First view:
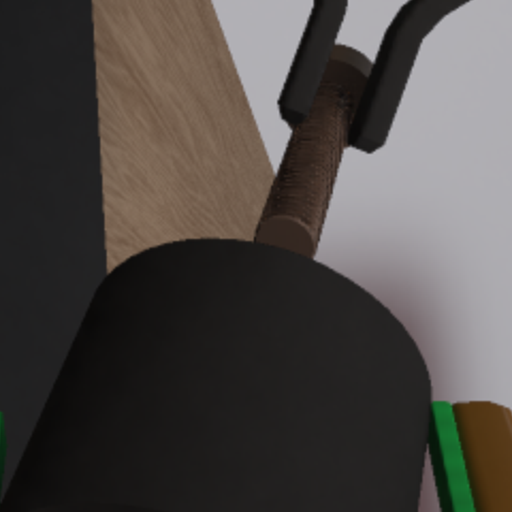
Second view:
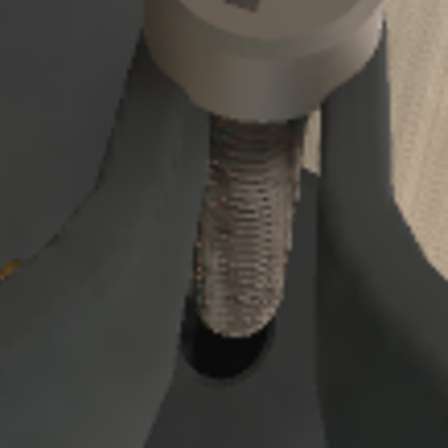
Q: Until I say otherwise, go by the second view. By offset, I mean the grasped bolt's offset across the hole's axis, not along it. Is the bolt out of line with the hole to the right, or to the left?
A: right
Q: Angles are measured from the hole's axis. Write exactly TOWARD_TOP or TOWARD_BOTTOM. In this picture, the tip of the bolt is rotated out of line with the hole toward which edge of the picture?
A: TOWARD_BOTTOM
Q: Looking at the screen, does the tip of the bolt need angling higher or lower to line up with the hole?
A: Higher
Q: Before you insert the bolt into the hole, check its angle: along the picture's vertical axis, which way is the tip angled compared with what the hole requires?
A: Down
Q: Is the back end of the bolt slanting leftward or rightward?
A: It slants rightward.
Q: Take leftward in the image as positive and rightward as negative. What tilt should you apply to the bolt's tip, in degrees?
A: -3°
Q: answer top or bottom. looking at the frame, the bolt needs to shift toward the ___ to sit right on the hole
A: bottom
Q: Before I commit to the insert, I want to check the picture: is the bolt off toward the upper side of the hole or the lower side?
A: It's off toward the upper side in the picture.
